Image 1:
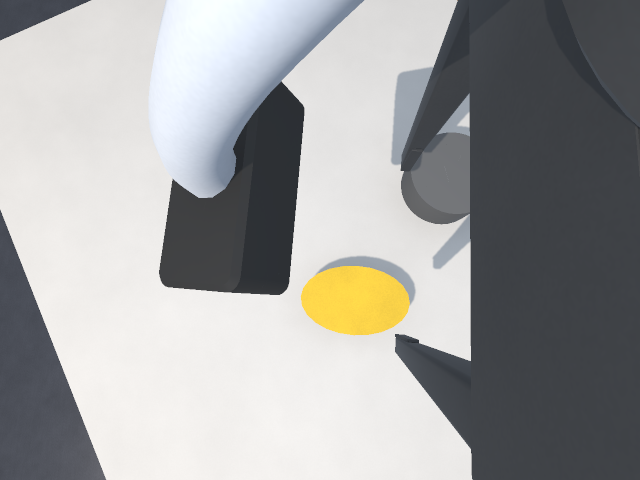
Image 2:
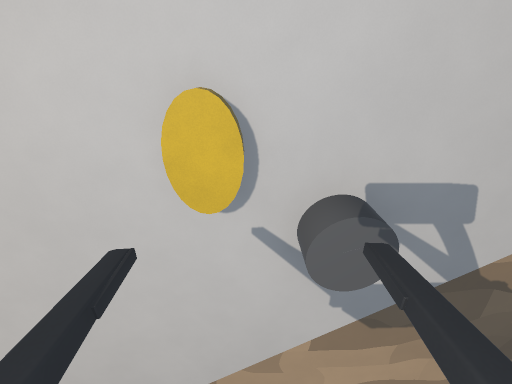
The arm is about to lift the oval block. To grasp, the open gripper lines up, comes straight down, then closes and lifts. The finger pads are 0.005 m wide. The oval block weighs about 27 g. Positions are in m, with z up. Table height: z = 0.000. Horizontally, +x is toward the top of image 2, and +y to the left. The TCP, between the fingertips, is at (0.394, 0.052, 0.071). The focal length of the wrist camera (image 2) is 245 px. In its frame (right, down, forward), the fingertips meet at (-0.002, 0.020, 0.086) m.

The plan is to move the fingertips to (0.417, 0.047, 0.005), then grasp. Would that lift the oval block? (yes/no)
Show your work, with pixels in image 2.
Open fingertips: (185, 140) and (329, 138)
Their height above the table: 0.005 m
Way in: a finger hits the oval block at (180, 140).
Answer: no
